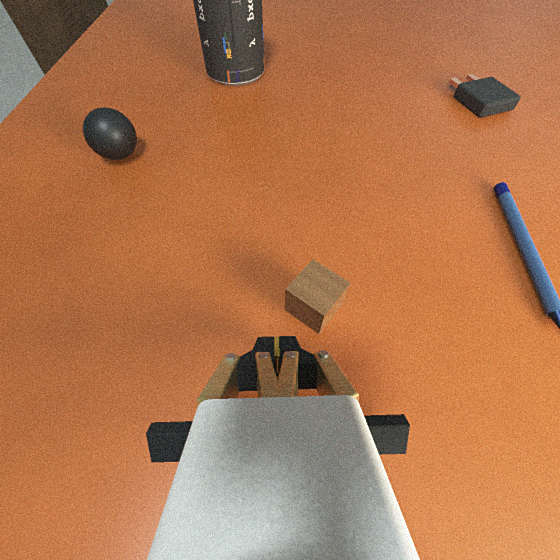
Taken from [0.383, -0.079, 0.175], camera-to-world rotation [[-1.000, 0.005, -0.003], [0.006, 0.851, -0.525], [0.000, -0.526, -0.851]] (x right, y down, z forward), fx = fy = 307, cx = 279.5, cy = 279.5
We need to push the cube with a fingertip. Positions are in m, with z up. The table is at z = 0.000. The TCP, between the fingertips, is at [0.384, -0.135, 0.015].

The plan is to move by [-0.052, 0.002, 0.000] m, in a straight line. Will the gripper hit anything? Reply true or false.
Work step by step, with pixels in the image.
Path of the gripper's tip: [276, 347] to [373, 350]
Height above the table: 0.015 m to 0.015 m
Nothing is in the way.
Answer: false
